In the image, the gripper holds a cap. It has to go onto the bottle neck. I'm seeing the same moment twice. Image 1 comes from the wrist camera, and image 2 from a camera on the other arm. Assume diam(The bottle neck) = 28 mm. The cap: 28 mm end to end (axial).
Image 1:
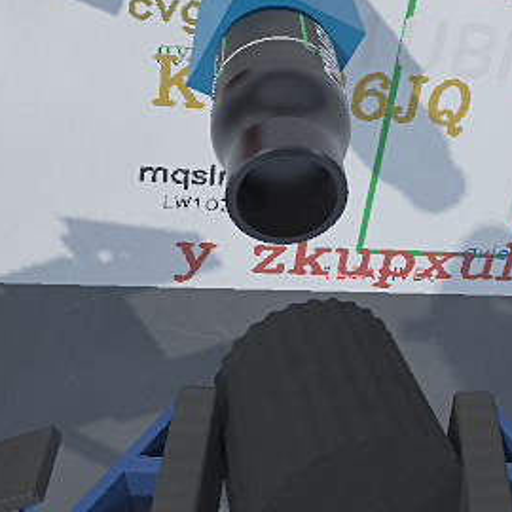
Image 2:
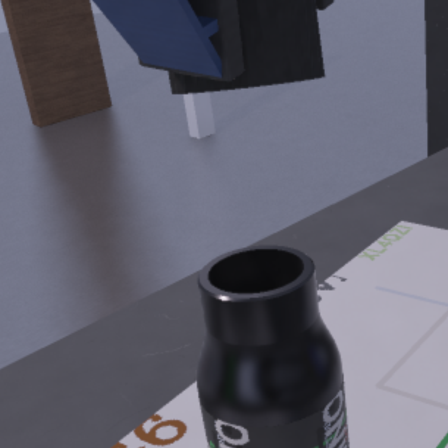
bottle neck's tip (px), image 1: (287, 198)
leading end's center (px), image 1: (307, 379)
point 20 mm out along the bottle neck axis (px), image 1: (292, 260)
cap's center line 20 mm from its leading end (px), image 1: (341, 478)
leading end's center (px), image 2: (249, 85)
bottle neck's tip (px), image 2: (256, 270)
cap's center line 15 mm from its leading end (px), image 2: (238, 11)
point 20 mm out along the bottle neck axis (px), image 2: (245, 192)
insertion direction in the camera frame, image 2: [0.04, 0.88, 0.48]
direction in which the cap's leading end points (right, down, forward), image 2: [0.10, 0.96, 0.28]
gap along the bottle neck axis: 44.6 mm
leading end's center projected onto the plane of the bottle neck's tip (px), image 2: (273, 270)
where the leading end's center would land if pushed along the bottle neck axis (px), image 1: (292, 212)
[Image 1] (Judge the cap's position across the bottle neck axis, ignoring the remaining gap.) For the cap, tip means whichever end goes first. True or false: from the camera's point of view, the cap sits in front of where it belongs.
False
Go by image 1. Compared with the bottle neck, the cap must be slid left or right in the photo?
Left
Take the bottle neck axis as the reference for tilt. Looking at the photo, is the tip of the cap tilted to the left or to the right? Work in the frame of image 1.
To the left.
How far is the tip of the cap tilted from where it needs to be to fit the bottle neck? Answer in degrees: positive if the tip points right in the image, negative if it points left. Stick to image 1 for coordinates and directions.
-10°
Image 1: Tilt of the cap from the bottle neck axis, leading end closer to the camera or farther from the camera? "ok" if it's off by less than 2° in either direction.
farther
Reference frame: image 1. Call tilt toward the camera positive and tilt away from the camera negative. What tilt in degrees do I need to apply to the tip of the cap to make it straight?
+8°
